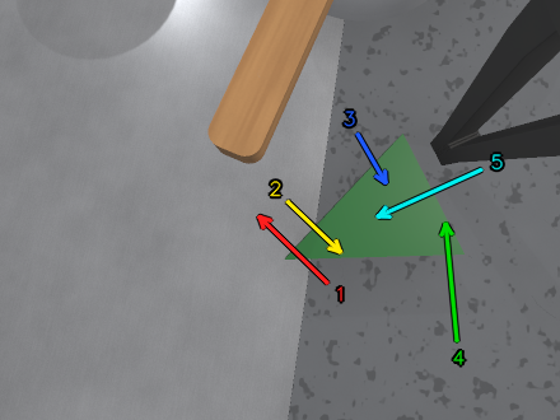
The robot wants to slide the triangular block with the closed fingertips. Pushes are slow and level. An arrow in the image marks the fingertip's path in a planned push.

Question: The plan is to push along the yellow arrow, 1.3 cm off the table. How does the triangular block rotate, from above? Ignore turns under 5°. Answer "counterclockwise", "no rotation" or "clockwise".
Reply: counterclockwise
